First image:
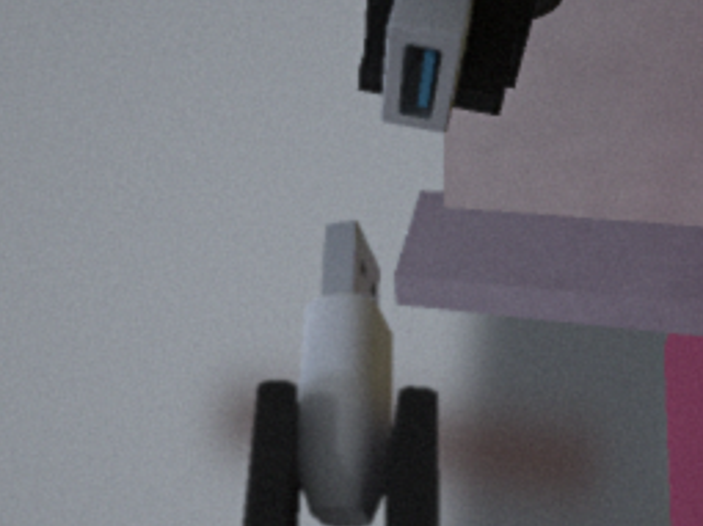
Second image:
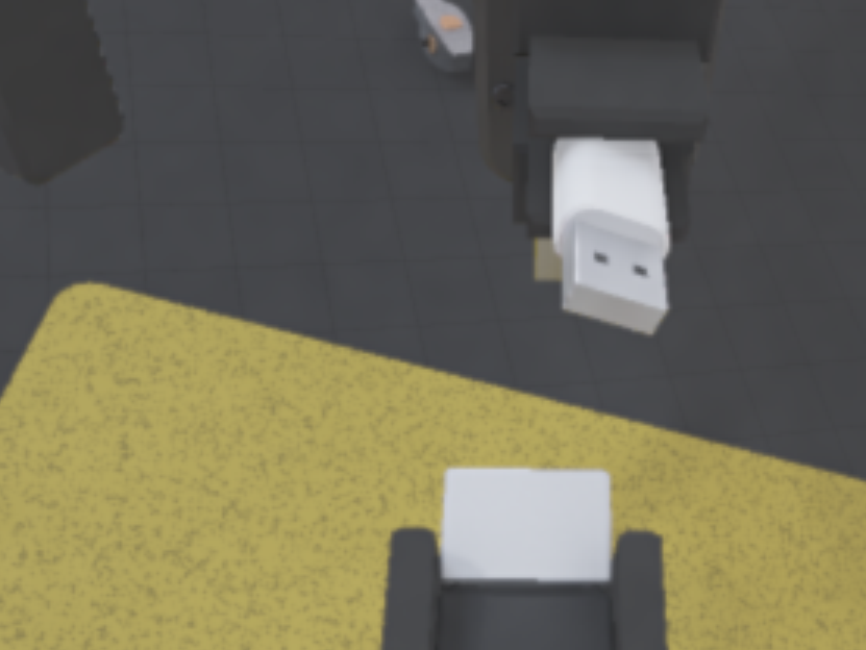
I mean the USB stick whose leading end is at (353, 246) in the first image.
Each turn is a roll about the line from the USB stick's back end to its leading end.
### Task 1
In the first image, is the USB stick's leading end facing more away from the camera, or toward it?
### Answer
Away
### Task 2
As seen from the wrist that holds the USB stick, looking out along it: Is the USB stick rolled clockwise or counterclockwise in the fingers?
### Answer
Counterclockwise
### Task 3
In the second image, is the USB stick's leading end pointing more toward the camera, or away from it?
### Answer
Toward
